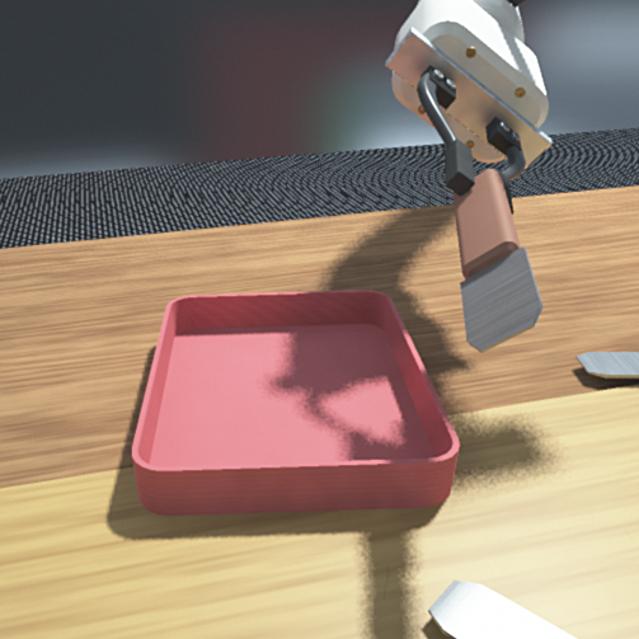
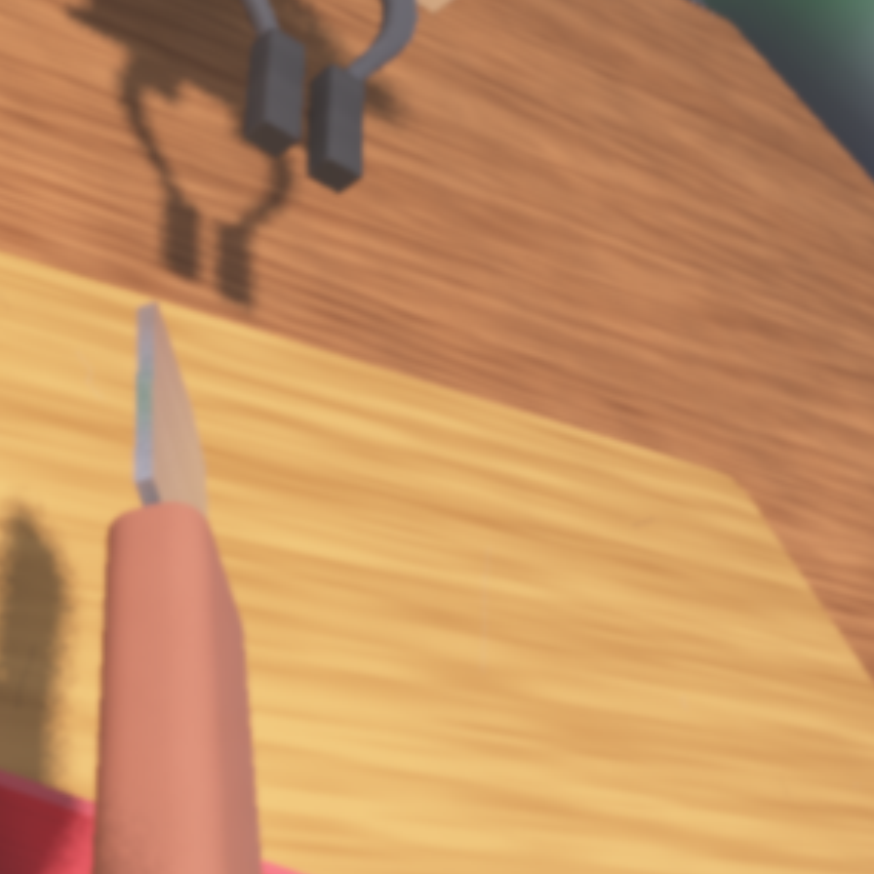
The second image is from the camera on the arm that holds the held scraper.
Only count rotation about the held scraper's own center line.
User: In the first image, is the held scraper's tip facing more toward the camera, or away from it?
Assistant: toward

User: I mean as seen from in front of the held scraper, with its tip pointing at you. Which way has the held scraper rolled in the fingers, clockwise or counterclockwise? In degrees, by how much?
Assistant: 16° clockwise

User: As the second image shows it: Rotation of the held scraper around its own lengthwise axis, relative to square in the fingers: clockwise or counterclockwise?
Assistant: counterclockwise

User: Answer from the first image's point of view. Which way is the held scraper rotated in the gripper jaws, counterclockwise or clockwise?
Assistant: clockwise

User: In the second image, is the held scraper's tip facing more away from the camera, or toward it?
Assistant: away

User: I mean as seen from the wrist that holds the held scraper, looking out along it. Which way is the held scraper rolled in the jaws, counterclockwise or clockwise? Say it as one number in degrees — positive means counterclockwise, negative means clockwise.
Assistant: 16
